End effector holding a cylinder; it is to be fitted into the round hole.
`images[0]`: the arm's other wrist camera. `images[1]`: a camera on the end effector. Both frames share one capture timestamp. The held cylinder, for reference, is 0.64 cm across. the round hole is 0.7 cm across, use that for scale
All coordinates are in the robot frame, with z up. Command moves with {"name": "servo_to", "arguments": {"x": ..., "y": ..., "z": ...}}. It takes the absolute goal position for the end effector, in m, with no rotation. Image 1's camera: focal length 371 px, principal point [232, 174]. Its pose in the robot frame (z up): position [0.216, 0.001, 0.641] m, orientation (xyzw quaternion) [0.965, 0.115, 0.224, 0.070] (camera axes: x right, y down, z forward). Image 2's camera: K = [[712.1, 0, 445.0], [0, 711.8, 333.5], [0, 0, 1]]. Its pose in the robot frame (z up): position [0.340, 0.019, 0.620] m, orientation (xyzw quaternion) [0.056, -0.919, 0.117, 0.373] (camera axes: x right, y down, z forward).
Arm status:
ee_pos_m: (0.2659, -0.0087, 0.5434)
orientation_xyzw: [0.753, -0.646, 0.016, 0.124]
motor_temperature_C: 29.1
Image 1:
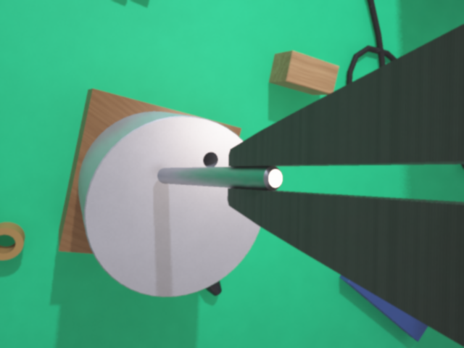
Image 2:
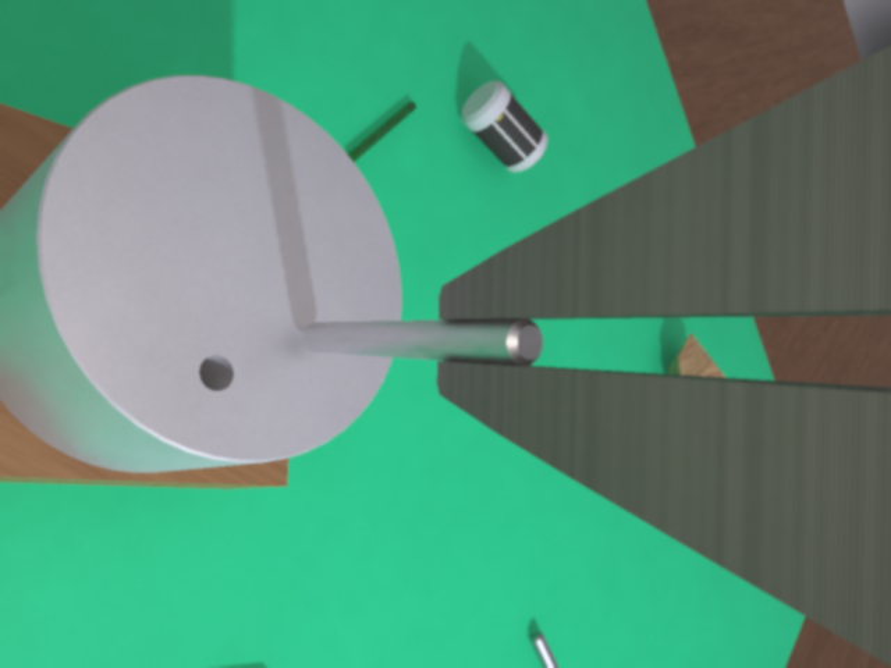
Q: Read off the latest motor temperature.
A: 29.1 C
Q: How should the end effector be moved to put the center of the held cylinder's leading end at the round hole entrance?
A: {"name": "servo_to", "arguments": {"x": 0.2854, "y": 0.0016, "z": 0.5402}}
